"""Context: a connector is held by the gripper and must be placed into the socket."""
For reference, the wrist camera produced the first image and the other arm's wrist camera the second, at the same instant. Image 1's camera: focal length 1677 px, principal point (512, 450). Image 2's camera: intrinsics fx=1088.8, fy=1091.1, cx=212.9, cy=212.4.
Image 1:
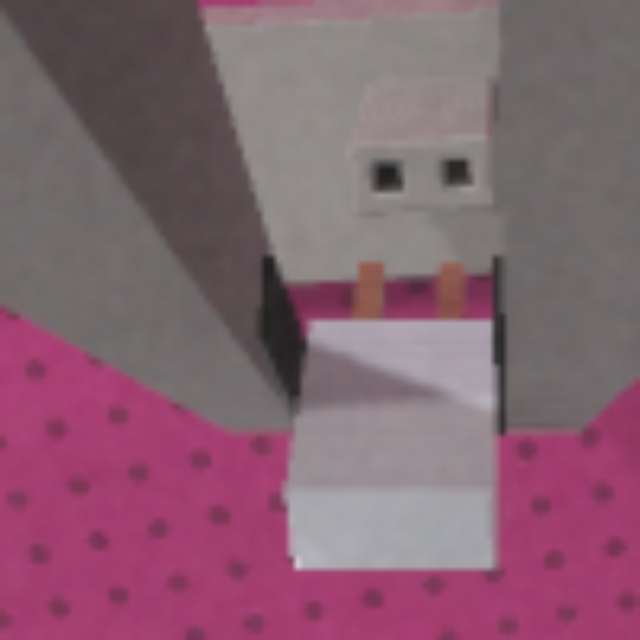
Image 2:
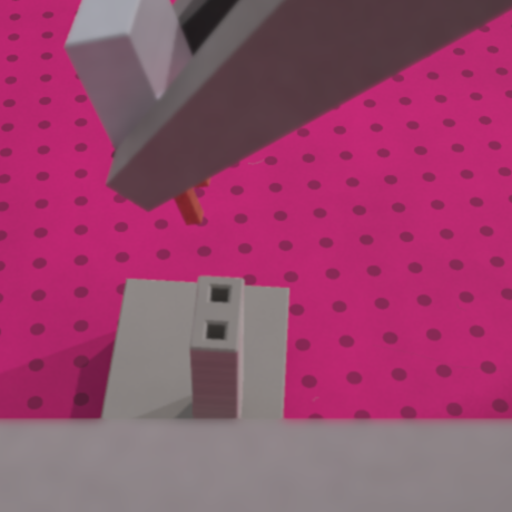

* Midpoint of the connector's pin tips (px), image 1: (412, 271)
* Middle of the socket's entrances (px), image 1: (422, 176)
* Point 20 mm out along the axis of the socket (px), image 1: (415, 226)
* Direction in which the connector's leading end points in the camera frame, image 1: [0.00, -0.66, 0.75]
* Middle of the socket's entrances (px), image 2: (217, 311)
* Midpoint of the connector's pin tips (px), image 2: (198, 200)
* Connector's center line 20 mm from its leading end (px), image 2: (154, 101)
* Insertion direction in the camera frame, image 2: [0.01, 0.69, 0.73]
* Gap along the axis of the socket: 27.1 mm
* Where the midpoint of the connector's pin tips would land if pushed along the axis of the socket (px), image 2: (202, 309)
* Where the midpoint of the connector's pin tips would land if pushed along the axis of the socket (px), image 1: (422, 199)

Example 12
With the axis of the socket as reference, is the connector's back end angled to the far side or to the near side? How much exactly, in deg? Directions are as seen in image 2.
4° to the far side

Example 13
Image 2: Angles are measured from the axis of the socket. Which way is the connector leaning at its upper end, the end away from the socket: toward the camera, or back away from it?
Back away from it
